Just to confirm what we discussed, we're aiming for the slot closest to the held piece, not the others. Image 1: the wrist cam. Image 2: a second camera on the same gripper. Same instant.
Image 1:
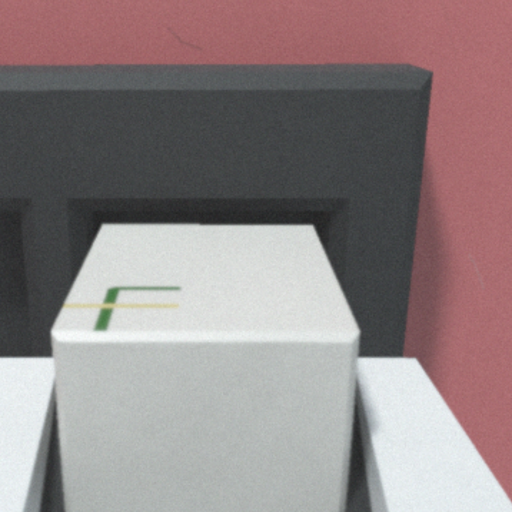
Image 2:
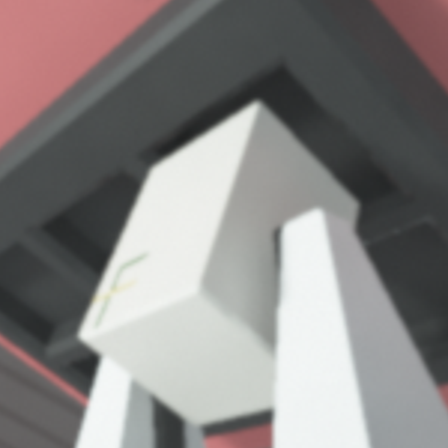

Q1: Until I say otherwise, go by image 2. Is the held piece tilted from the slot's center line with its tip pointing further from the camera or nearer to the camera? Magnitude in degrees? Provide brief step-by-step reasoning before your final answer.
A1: Tip at (252, 183)
30 mm back along its center line: (209, 321)
If it were straight, that would be at (210, 321)
The difference has a component of 0.6 px further from the camera
At about 4.05 px/mm, that's 0.6 / 4.05 = 0.1 mm
Its rear end leans asin(0.1 / 30) = 0° that way
So: 0°
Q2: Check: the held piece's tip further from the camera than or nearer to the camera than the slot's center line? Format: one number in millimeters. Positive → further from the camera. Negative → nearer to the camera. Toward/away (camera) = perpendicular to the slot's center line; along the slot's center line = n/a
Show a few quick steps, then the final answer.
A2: Image 2: tip at (252, 183), slot at (268, 176)
Image 1: tip at (207, 322), slot at (207, 332)
Let g be the gap along the axis, d the offset away from image 2's camera, and s the offset to the right in image 2
s ≈ -2.3 mm
In image 2 it looks 1.7 mm out along the axis: 0.67 g + 0.74 d + 0.01 s = 1.7
In image 1 it looks -0.1 mm across the axis (right is positive): -0.8 d + 0.6 s = -0.1
Solving: g = 4.3 mm, d = -1.6 mm
So: -1.6
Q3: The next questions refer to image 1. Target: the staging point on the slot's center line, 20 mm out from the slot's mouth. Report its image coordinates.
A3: (207, 394)
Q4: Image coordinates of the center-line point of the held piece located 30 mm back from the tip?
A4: (205, 429)
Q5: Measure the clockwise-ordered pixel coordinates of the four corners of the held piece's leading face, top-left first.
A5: (108, 228), (306, 229), (296, 408), (116, 407)
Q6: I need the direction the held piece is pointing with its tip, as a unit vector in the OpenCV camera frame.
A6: [0.02, -0.43, 0.90]
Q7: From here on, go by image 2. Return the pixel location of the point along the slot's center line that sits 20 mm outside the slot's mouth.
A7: (245, 260)
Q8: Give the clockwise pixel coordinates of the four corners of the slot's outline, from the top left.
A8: (150, 157), (280, 71), (398, 197), (259, 258)
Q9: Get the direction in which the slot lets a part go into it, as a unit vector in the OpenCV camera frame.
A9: [0.31, -0.72, 0.61]
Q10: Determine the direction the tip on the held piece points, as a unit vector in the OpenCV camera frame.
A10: [0.32, -0.73, 0.61]
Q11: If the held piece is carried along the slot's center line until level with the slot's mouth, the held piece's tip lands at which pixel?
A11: (257, 166)
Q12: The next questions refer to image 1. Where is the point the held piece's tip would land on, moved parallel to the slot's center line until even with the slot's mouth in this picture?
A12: (207, 311)
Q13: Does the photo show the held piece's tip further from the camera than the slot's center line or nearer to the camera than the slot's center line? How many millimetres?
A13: Nearer, 2.9 mm
